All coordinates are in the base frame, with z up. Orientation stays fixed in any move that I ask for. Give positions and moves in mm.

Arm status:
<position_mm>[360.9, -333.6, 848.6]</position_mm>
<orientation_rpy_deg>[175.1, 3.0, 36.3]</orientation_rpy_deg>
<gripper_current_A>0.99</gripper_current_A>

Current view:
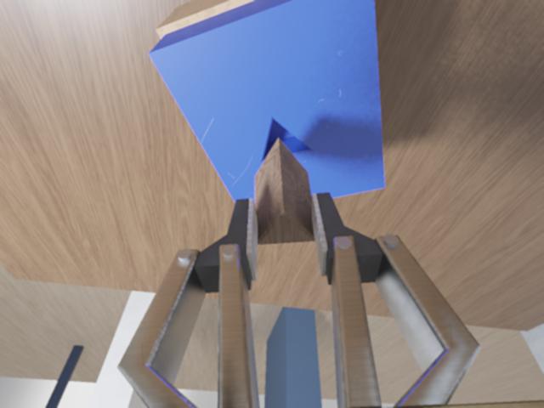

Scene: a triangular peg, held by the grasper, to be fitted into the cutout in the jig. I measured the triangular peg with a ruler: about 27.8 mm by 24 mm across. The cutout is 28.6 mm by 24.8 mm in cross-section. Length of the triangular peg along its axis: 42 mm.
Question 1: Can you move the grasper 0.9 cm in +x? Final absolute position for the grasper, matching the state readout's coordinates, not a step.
[369.9, -333.6, 848.6]
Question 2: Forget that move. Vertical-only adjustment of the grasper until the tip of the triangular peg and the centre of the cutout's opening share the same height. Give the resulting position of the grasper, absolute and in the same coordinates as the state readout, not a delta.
[360.9, -333.6, 826.5]
